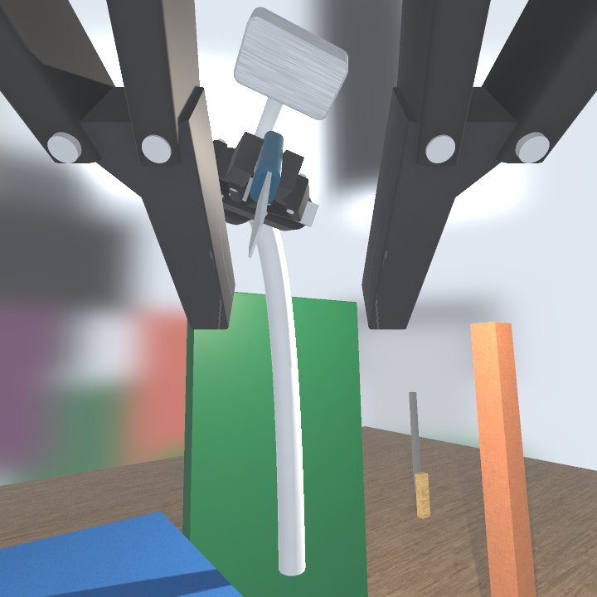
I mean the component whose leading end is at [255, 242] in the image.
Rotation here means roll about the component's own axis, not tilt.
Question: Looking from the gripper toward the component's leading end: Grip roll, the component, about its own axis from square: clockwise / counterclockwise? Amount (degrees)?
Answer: Clockwise, 3°
